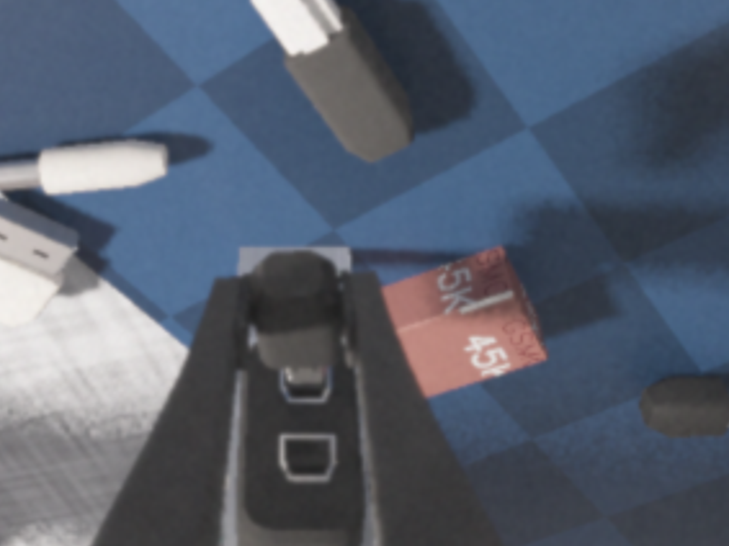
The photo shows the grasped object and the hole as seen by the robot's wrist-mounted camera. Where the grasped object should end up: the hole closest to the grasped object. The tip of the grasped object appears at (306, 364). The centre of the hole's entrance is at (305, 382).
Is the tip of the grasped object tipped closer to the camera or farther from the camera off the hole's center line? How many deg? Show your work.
If it were straight, the grasped object would be seen about 39° from end-on
It's seen about 25° from end-on
Its tail end leans 39 - 25 = 14° closer to the camera, so its tip points farther from the camera
So: 14 degrees farther
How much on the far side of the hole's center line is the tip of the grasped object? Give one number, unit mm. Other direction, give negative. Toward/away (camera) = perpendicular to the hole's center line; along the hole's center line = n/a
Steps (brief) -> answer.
Tip at (306, 364), hole at (305, 382)
Gap along the axis ≈ 9.1 mm
Pushed straight in, it lands at (305, 395)
Its miss has a component of 13.8 px closer to the camera
Scale that way ≈ 4.21 px/mm
Offset = 13.8 / 4.21 = 3.3 mm
So: -3.3
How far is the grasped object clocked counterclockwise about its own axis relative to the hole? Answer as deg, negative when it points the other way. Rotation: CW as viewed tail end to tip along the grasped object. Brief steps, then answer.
Across its tip, its midline runs from (285, 365) to (328, 363)
Matched to the hole, that would run from (285, 365) to (328, 363)
So it's rolled about 0°
So: 0
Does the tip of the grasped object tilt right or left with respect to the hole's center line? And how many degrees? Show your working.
Tip at (306, 364)
30 mm back along its center line: (293, 283)
If it were straight, that would be at (311, 247)
The difference has a component of 16.1 px left
At about 6.13 px/mm, that's 16.1 / 6.13 = 2.6 mm
Its tail end leans asin(2.6 / 30) = 5° that way, so its tip points right
So: 5 degrees right
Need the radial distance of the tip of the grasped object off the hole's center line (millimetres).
3.3
